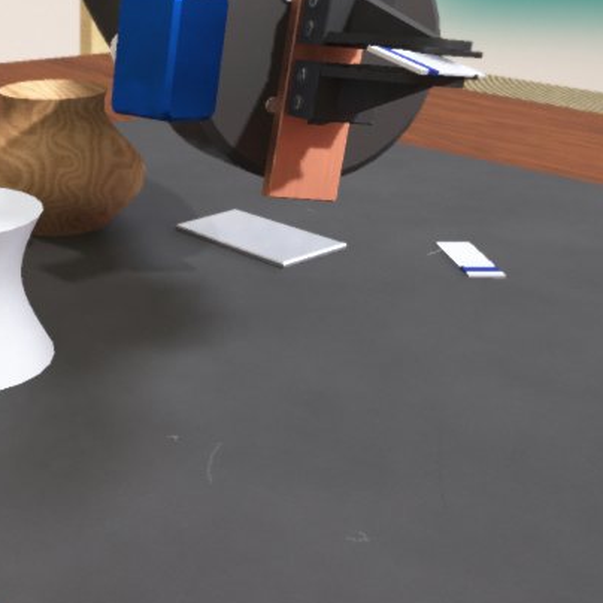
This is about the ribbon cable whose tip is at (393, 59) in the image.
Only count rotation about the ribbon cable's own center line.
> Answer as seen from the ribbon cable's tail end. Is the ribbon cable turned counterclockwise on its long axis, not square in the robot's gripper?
Yes
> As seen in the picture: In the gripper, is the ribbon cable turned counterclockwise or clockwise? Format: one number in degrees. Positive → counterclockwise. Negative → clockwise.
-18
